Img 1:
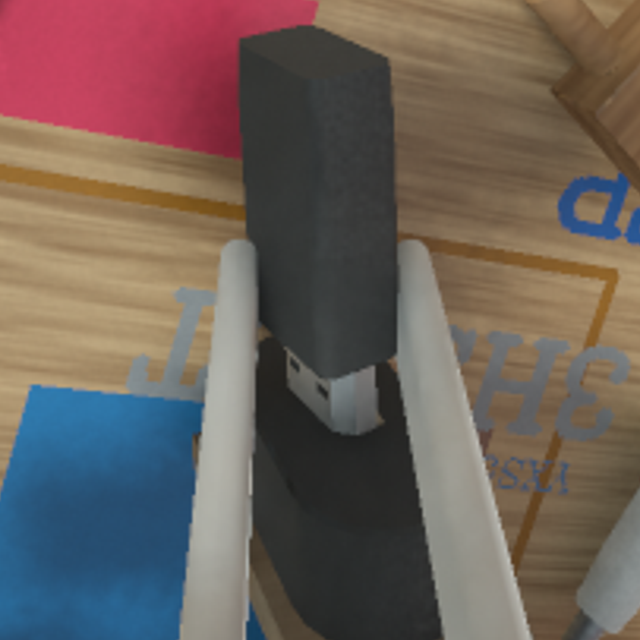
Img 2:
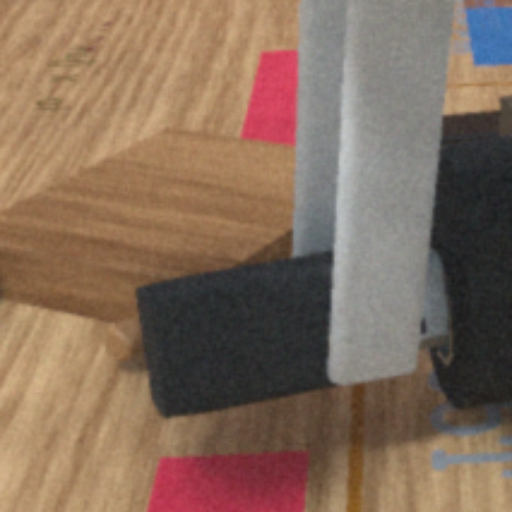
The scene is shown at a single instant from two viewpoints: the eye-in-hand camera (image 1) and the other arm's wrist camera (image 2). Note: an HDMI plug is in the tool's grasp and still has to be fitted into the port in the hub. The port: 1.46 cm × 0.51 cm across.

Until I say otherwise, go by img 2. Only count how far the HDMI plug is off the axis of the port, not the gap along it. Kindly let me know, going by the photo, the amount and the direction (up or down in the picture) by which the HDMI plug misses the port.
Up, 2.4 mm
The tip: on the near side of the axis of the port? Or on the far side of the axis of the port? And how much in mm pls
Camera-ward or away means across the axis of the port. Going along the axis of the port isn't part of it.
near side, 3.3 mm
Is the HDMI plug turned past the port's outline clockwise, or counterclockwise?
counterclockwise
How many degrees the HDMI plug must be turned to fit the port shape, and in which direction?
11° clockwise
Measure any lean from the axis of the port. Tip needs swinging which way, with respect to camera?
Toward the camera.
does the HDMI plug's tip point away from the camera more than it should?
yes
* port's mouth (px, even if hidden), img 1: (330, 390)
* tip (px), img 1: (326, 403)
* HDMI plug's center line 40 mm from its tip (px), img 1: (311, 72)
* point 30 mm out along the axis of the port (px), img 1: (331, 150)
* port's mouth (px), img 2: (443, 314)
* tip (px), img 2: (441, 297)
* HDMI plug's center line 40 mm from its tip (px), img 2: (169, 349)
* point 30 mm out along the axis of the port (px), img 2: (242, 351)
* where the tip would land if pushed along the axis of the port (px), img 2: (446, 296)
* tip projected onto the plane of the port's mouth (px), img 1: (326, 409)
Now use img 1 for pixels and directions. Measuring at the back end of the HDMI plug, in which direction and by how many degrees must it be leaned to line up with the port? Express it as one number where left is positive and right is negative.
-2°
